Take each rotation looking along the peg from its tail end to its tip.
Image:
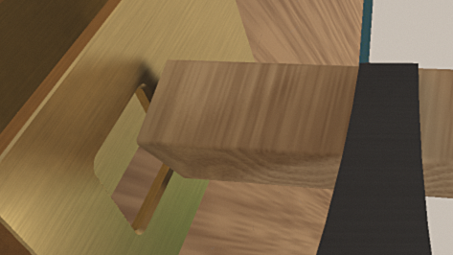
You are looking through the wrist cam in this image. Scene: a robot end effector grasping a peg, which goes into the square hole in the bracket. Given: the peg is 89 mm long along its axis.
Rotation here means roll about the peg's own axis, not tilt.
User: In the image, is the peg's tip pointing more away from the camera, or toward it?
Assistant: Away
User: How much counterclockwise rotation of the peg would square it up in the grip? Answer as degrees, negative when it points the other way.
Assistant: -24
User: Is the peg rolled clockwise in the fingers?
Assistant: No
